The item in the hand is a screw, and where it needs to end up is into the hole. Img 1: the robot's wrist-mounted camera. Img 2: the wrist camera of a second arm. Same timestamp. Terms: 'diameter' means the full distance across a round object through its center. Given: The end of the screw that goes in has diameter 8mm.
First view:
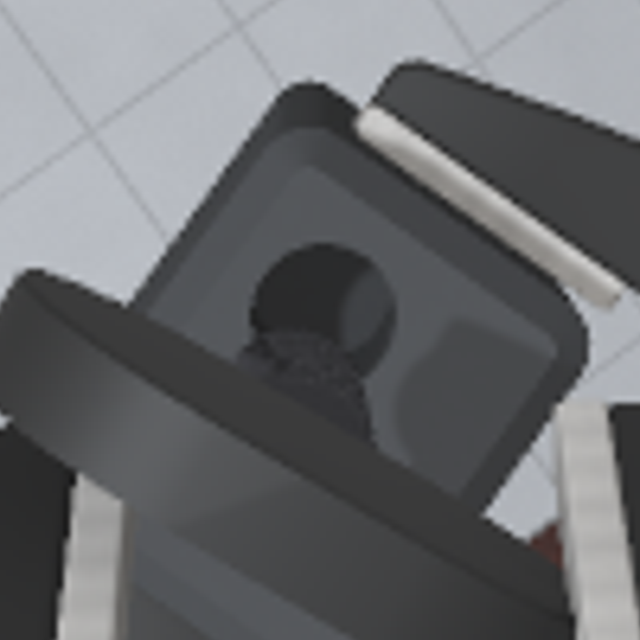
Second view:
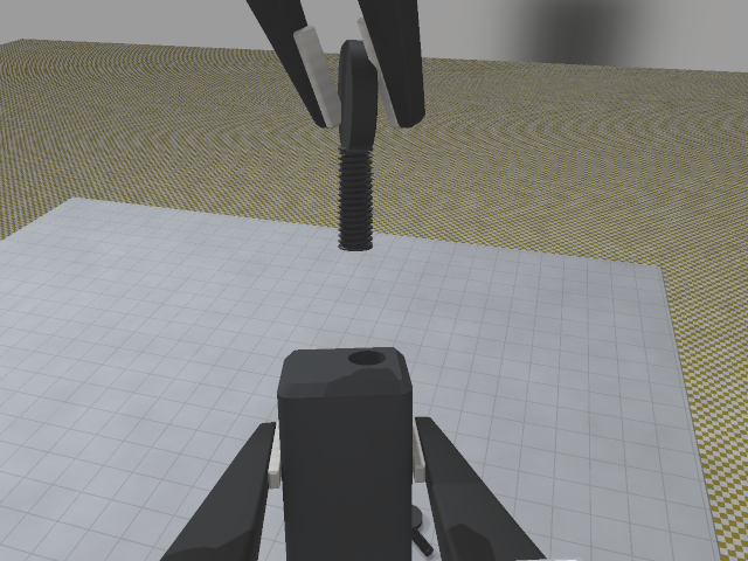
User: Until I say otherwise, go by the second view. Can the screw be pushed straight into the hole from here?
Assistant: Not yet. Move the screw 2.2 mm to the right and 0.6 mm toward the viewer. Then push it straight in.

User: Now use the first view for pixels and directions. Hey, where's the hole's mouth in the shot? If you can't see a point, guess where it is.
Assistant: (323, 317)

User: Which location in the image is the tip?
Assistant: (290, 402)

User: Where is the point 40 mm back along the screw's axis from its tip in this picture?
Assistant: (297, 525)

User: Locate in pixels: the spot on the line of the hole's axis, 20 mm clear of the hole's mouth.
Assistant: (324, 360)

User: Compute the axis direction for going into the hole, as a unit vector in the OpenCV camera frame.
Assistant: [-0.06, 0.07, 1.00]

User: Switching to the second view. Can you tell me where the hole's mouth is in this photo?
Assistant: (367, 357)

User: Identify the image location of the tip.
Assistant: (355, 247)

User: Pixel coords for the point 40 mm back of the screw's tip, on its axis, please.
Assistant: (355, 56)

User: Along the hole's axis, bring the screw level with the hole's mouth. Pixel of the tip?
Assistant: (357, 357)

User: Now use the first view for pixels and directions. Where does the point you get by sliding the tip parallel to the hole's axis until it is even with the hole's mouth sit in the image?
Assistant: (293, 341)
